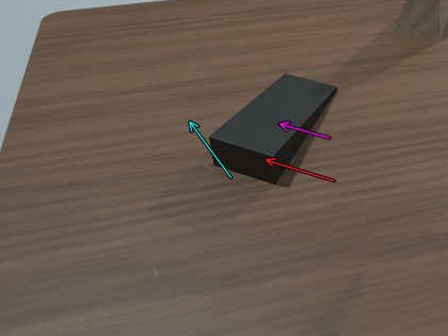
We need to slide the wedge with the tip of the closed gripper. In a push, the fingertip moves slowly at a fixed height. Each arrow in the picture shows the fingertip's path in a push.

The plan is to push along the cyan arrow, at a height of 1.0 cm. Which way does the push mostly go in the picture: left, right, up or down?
up

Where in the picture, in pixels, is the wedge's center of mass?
[271, 127]

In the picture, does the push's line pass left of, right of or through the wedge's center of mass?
Left of it

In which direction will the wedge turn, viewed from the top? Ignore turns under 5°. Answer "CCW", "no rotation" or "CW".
CW
